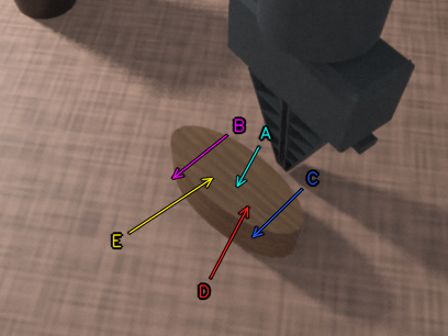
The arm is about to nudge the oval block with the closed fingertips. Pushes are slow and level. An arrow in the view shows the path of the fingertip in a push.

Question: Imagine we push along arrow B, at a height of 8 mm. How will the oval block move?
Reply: It slides, and turns counterclockwise by about 40° (seen from above).
